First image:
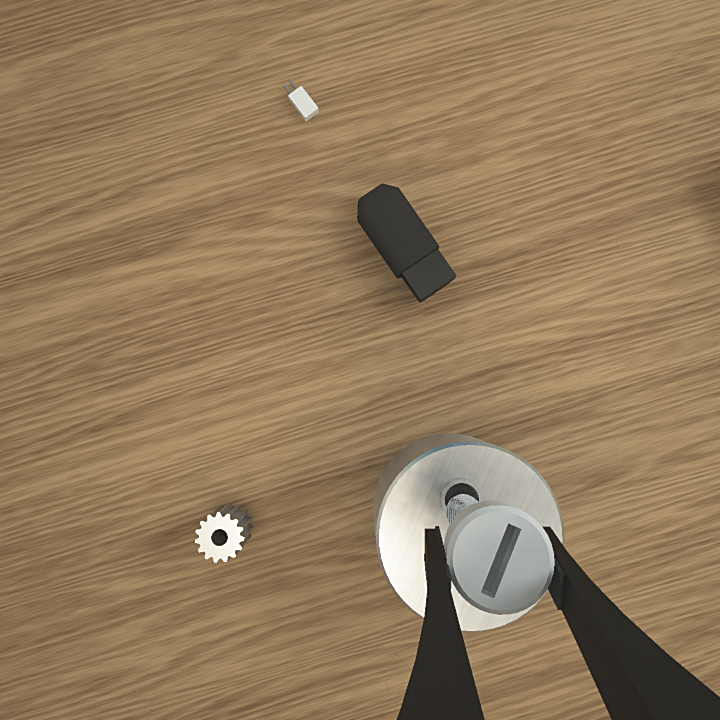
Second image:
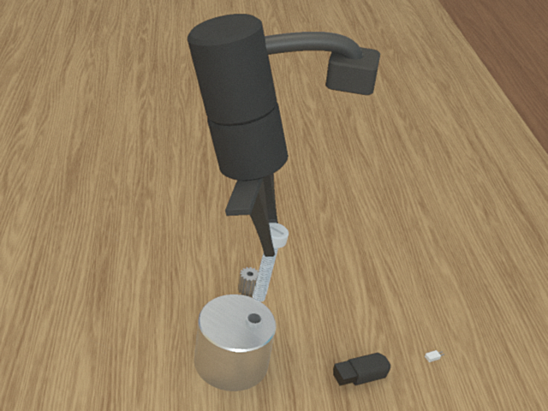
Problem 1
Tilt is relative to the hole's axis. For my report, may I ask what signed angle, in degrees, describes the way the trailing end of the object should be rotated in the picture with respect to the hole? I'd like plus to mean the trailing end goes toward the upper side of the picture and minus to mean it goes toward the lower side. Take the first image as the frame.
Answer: -3°

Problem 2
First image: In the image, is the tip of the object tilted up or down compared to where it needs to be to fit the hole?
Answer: down

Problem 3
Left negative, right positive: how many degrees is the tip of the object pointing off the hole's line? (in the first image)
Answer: 4°

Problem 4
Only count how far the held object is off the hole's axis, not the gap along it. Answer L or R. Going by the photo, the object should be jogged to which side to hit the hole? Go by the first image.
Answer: R
